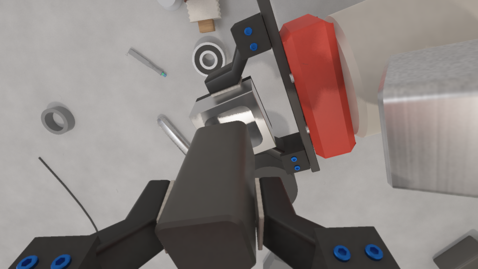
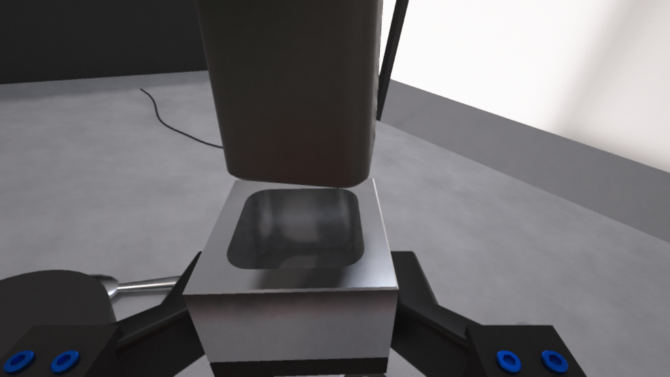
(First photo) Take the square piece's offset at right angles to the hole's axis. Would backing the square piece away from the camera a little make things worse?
No
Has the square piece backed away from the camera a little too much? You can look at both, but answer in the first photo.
No
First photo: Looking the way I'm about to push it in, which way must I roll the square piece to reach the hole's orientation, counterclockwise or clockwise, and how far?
Counterclockwise, 11°.
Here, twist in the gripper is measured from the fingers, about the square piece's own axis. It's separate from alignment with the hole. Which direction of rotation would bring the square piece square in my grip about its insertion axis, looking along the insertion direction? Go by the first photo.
Clockwise
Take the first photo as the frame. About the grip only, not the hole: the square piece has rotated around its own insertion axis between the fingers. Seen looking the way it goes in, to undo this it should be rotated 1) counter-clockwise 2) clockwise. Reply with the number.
2
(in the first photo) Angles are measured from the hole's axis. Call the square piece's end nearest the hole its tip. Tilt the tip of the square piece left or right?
Left
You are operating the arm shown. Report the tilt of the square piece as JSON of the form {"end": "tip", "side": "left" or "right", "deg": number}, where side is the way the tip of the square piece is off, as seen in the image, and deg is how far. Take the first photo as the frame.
{"end": "tip", "side": "right", "deg": 2}
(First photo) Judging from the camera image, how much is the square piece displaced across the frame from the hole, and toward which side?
4.0 mm toward the left
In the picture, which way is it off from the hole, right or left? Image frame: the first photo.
left
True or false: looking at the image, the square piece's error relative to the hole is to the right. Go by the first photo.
False
